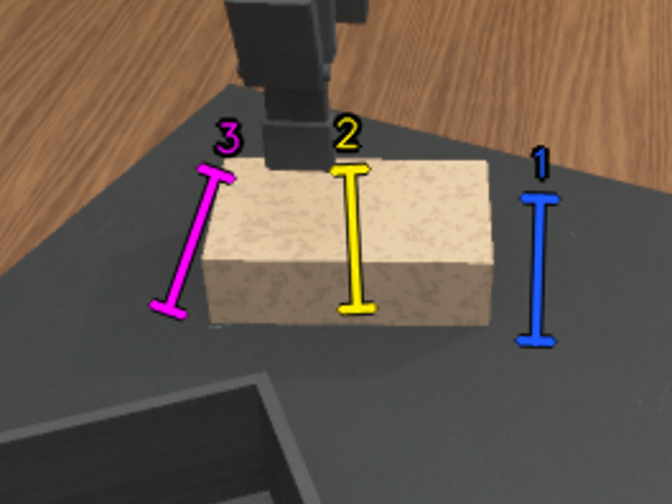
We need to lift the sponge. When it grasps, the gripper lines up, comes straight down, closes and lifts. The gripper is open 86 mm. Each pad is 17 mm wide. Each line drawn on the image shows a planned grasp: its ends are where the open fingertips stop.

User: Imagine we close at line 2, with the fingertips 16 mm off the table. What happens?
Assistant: It's held firmly, and lifts cleanly.
